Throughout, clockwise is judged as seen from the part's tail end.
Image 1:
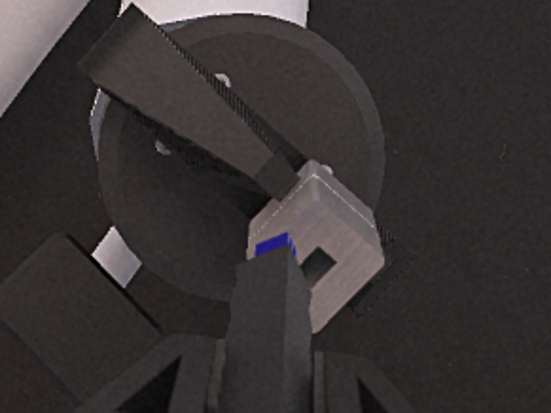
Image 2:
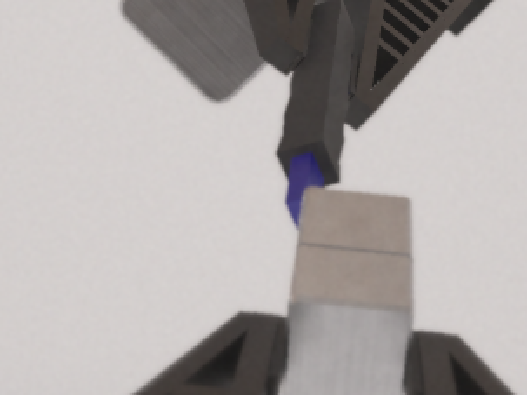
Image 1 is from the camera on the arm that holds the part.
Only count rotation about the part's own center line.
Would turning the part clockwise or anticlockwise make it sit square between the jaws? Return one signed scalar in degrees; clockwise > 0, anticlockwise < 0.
30
